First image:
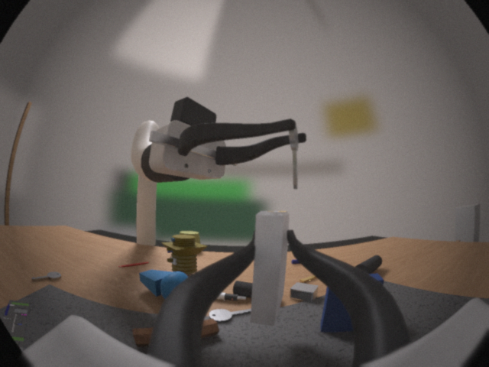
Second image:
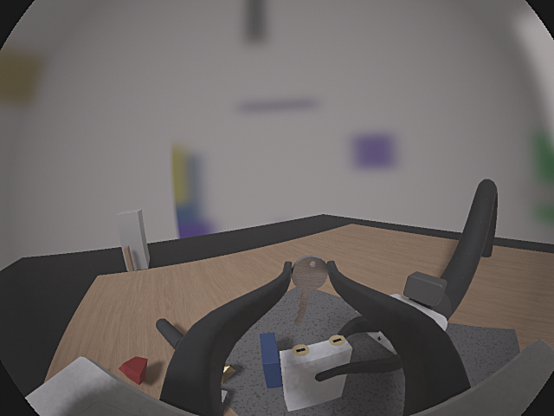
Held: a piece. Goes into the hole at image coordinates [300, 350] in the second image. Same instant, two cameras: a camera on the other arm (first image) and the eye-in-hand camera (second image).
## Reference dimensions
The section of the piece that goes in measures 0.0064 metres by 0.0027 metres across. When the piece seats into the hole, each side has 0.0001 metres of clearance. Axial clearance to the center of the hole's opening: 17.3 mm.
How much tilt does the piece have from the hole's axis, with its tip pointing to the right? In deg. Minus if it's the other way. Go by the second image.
-14
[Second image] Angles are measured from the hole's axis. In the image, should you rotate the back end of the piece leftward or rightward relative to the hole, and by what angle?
Leftward, 14°
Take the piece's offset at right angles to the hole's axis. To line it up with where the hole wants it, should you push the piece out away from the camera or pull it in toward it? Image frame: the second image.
Pull in
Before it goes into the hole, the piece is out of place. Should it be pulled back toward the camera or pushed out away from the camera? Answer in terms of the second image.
Pulled back
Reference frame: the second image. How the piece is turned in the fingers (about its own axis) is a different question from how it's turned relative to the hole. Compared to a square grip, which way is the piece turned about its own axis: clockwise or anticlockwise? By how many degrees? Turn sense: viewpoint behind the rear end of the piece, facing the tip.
Hard to tell from this view: somewhere between 2° clockwise and 29° anticlockwise. I'd look again from closer, or from another side.
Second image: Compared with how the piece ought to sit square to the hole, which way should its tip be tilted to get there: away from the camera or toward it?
Away from the camera
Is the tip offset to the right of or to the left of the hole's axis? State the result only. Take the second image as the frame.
Left
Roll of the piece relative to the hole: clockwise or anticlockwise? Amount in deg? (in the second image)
Unclear from this view: somewhere between 11° clockwise and 20° anticlockwise. A closer look or another angle would help.
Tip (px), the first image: [295, 188]
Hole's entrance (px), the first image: [281, 211]
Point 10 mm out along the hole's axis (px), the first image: [281, 198]
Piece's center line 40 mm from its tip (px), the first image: [293, 136]
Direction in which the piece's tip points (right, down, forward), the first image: [0.03, 1.00, 0.08]
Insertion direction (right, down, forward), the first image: [-0.04, 0.99, -0.16]
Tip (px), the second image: [296, 324]
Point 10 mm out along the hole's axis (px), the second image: [300, 340]
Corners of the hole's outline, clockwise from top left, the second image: [295, 349], [304, 347], [305, 350], [296, 352]
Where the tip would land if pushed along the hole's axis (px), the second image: [297, 340]
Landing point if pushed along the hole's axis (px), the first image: [295, 211]
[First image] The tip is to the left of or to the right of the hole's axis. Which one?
Right
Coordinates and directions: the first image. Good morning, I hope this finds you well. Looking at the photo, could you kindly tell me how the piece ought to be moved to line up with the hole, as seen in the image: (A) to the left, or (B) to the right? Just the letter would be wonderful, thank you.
A
